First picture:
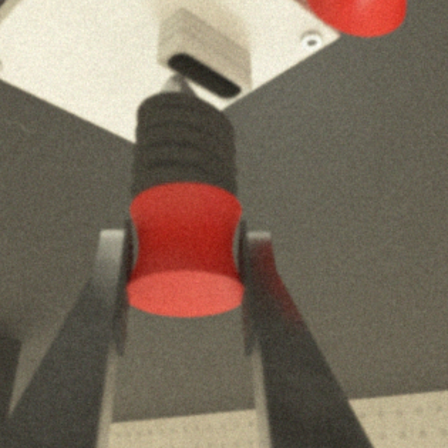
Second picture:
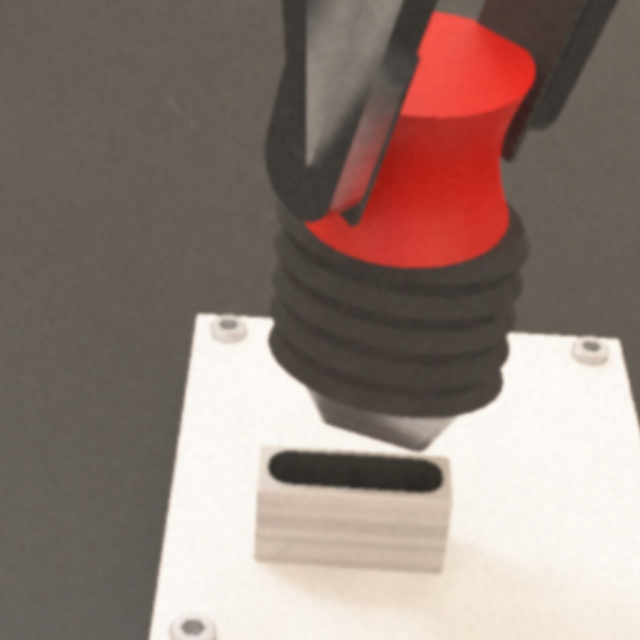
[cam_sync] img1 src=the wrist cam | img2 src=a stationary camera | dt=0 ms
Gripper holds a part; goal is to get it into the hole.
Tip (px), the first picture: (187, 92)
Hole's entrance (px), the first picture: (205, 77)
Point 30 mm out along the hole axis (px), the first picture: (203, 177)
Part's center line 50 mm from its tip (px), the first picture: (185, 276)
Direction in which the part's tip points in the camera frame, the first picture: [0.00, -0.80, 0.60]
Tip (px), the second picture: (375, 429)
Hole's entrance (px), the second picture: (355, 471)
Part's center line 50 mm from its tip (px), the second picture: (417, 94)
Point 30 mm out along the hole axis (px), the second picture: (375, 281)
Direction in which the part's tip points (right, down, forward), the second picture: [-0.02, 0.75, 0.66]
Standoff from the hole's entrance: 3.9 mm
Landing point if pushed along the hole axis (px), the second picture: (372, 452)
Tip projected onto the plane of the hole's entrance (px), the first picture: (187, 81)
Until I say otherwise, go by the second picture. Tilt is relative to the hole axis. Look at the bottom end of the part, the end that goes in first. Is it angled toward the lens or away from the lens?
away
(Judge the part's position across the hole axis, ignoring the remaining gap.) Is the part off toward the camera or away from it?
away
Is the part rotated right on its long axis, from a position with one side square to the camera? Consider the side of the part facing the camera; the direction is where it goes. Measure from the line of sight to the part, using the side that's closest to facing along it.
No
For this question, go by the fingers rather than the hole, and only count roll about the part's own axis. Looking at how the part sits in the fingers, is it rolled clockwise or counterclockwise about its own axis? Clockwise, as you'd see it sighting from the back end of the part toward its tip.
Counterclockwise
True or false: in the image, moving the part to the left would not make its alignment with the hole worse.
True
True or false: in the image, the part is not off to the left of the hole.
True
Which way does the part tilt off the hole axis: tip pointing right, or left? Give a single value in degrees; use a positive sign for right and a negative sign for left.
-1
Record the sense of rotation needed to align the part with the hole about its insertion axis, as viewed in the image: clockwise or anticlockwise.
anticlockwise
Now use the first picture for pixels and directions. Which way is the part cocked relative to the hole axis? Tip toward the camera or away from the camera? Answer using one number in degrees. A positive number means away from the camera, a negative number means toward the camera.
2
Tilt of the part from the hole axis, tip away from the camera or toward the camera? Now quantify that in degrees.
Away, 2°
